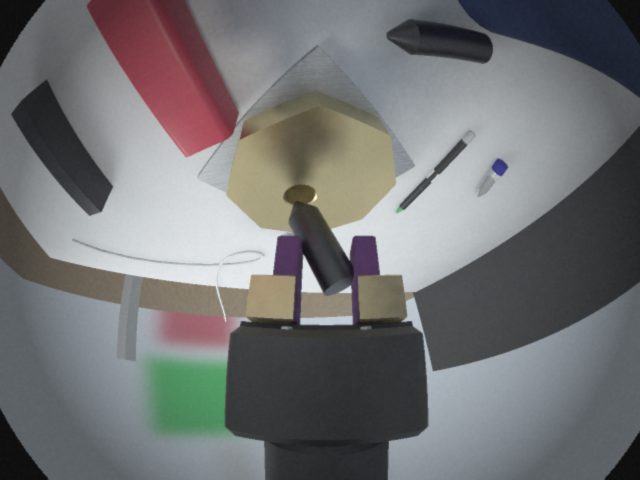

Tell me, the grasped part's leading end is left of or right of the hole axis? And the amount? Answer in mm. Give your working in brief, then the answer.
Tip at (296, 203), hole at (300, 196)
Gap along the axis ≈ 9.1 mm
Pushed straight in, it lands at (295, 193)
Its miss has a component of 4.5 px left
Scale that way ≈ 1.37 px/mm
Offset = 4.5 / 1.37 = 3.3 mm
Answer: left, 3.3 mm
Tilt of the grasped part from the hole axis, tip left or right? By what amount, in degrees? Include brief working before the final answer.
Tip at (296, 203)
50 mm back along its center line: (328, 262)
If it were straight, that would be at (303, 269)
The difference has a component of 25.5 px right
At about 1.7 px/mm, that's 25.5 / 1.7 = 15.0 mm
Its back end leans asin(15.0 / 50) = 17° that way, so its tip points left
Answer: left, 17 deg
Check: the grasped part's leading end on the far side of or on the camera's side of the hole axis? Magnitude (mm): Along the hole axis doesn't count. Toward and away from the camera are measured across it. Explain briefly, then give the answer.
Tip at (296, 203), hole at (300, 196)
Gap along the axis ≈ 9.1 mm
Pushed straight in, it lands at (295, 193)
Its miss has a component of 2.9 px towards the camera
Scale that way ≈ 0.91 px/mm
Offset = 2.9 / 0.91 = 3.2 mm
Answer: camera's side, 3.2 mm
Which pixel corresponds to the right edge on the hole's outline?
(315, 194)
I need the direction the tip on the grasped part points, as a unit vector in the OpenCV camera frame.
[-0.45, -0.77, 0.46]
